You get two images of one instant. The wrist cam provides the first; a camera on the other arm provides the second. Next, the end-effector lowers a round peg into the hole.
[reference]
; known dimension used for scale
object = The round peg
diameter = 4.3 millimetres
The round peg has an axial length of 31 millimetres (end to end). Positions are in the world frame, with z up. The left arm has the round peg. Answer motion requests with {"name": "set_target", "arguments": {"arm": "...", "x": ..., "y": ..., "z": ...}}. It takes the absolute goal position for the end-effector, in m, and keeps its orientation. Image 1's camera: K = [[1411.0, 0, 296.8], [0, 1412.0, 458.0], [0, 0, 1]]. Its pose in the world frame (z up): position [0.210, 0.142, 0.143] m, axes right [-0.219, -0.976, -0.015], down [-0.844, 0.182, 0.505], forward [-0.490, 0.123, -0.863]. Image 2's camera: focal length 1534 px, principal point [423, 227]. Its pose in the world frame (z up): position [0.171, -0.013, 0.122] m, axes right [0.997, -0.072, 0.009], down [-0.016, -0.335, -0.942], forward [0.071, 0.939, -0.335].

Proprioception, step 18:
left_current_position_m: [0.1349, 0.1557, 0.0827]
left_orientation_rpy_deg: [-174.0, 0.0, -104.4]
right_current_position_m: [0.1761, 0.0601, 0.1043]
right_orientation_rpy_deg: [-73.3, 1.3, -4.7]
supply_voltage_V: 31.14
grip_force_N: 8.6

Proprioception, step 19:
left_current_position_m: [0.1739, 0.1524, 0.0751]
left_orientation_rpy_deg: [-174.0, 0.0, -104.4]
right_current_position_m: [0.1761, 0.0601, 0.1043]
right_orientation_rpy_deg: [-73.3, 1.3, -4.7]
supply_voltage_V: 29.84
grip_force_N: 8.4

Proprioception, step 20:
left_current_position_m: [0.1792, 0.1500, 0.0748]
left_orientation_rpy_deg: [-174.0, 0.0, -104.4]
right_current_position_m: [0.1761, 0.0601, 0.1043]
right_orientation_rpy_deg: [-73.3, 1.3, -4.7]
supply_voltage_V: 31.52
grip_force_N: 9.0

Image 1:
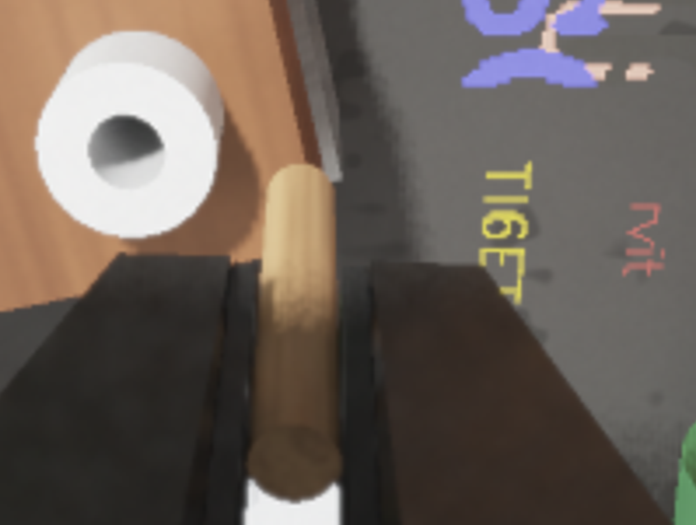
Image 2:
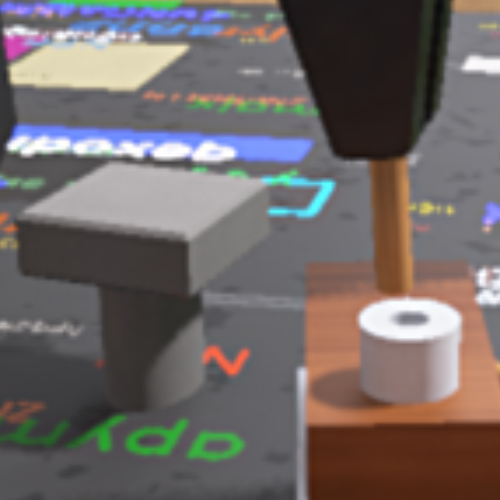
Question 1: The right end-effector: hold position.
{"name": "set_target", "arguments": {"arm": "right", "x": 0.1761, "y": 0.0601, "z": 0.1043}}

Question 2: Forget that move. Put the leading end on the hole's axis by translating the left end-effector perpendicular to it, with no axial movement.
{"name": "set_target", "arguments": {"arm": "left", "x": 0.1817, "y": 0.1619, "z": 0.0748}}

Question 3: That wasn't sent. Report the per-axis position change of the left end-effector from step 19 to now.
[0.0053, -0.0024, -0.0003]

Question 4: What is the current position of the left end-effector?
[0.1792, 0.1500, 0.0748]
